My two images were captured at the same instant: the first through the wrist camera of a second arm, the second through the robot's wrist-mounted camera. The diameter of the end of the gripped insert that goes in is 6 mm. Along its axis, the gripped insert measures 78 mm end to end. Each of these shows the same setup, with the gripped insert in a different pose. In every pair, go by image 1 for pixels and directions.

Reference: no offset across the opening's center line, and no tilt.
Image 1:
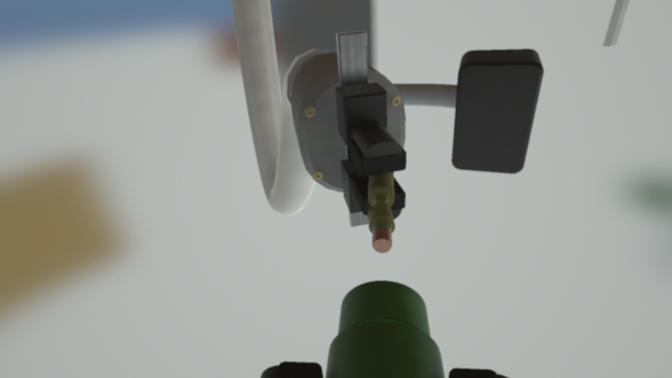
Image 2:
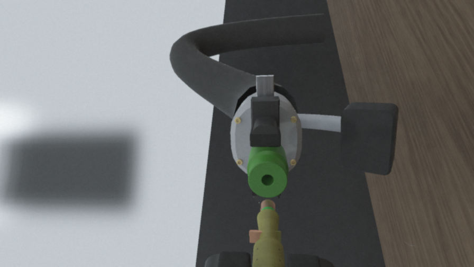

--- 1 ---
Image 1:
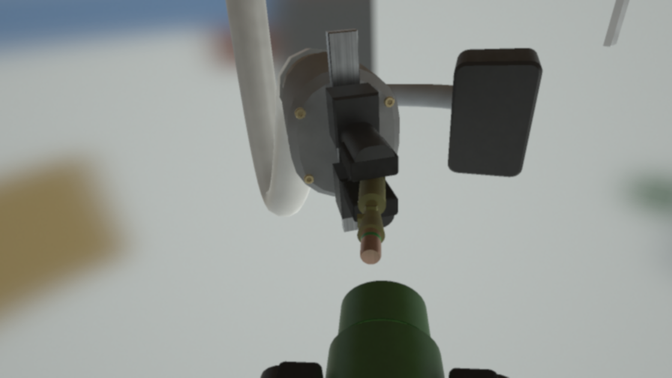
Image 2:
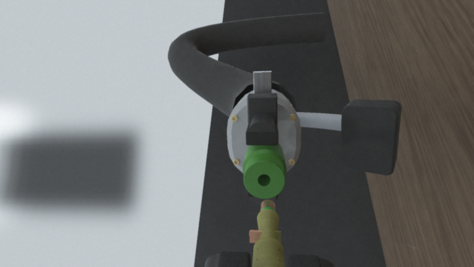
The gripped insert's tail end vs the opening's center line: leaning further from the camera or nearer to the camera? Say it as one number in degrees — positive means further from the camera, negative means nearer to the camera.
0
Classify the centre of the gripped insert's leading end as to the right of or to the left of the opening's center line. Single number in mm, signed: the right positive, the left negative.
-3.3
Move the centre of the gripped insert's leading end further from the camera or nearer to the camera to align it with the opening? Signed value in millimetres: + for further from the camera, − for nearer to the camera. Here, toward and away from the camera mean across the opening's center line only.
1.6
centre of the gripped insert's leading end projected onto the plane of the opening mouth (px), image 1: [369, 305]
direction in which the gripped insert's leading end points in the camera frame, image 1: [-0.09, 0.50, -0.86]

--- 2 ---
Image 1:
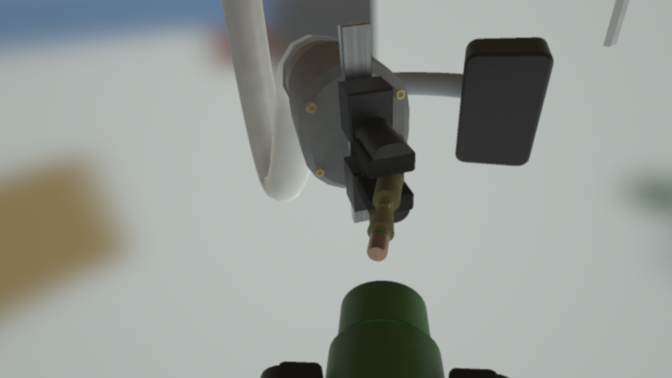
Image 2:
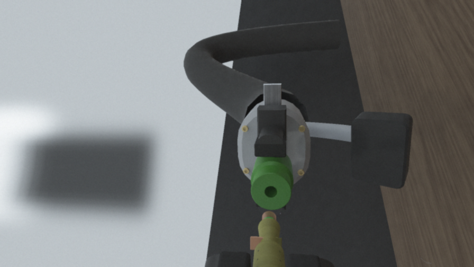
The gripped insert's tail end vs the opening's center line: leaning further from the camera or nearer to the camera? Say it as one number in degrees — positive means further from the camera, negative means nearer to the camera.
-3
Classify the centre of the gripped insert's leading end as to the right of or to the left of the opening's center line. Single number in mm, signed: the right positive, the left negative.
-1.6
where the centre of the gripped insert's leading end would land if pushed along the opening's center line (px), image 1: [376, 309]
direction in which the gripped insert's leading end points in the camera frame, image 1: [-0.21, 0.53, -0.82]

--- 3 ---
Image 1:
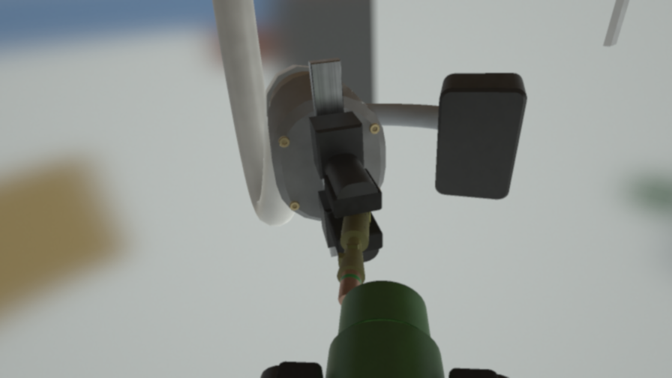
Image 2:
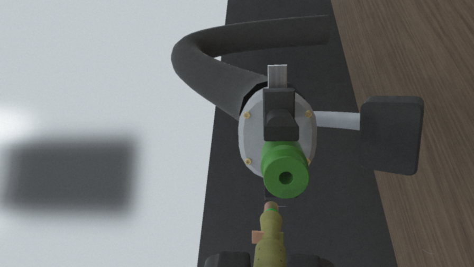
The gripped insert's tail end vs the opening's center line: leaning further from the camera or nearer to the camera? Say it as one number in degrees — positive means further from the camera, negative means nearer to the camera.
2
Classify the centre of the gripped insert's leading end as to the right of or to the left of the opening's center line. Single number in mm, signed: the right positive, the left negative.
-8.8
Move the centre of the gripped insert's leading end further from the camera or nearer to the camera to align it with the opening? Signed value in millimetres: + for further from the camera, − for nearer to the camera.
-7.4
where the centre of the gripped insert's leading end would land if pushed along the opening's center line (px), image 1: [346, 328]
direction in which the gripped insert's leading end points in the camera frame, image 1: [-0.09, 0.47, -0.88]

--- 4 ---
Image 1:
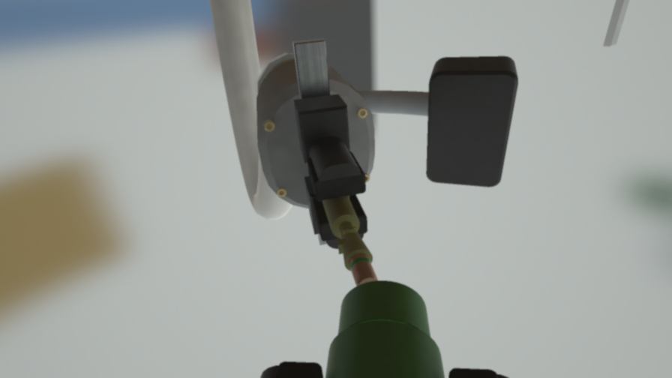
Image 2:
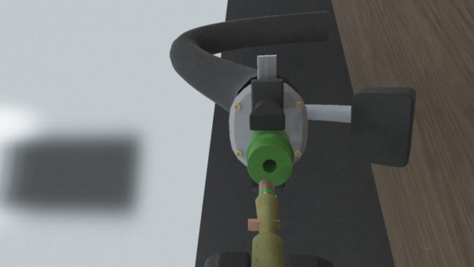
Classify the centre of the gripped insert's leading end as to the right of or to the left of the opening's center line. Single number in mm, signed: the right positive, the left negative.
-3.8
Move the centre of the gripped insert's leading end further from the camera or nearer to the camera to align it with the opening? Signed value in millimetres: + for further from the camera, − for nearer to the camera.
-1.6
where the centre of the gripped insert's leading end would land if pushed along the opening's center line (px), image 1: [367, 314]
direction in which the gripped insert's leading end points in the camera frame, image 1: [0.22, 0.49, -0.85]
